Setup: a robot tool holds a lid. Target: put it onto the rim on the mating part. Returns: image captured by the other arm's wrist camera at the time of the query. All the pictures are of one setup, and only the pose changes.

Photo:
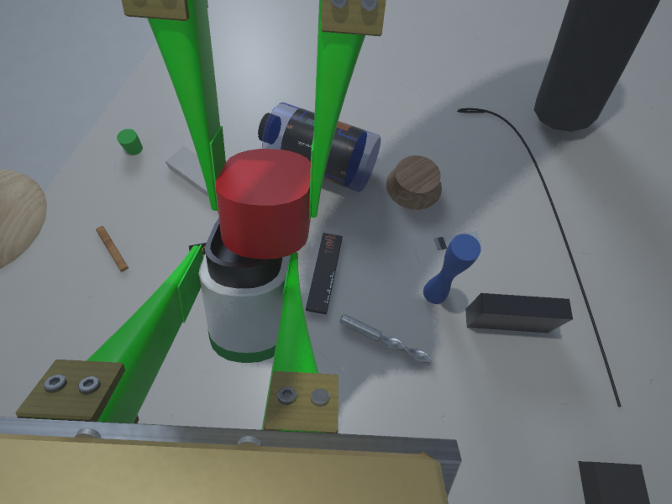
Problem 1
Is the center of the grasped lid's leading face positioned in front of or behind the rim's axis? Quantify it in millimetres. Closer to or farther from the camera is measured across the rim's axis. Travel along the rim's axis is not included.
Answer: 6.4 mm behind
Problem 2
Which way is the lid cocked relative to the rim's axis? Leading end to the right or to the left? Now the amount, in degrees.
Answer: 0°
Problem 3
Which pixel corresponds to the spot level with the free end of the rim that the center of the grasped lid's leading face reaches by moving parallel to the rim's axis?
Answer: [268, 225]
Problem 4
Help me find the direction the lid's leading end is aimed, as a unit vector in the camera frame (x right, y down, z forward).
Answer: [-0.07, 0.79, 0.61]

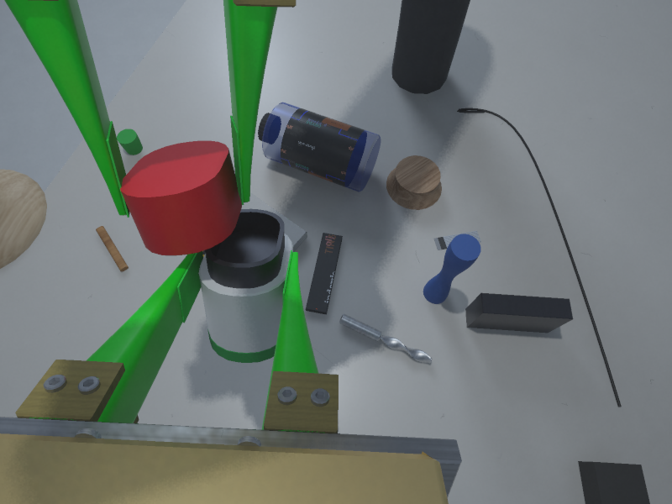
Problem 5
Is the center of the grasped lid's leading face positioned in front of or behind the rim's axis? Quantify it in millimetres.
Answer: 6.1 mm behind
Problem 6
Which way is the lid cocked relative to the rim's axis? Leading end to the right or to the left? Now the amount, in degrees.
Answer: 8° right
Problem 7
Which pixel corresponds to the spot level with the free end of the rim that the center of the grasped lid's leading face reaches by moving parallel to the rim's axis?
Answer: [197, 231]
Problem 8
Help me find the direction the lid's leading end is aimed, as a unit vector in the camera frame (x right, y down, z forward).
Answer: [0.09, 0.80, 0.59]
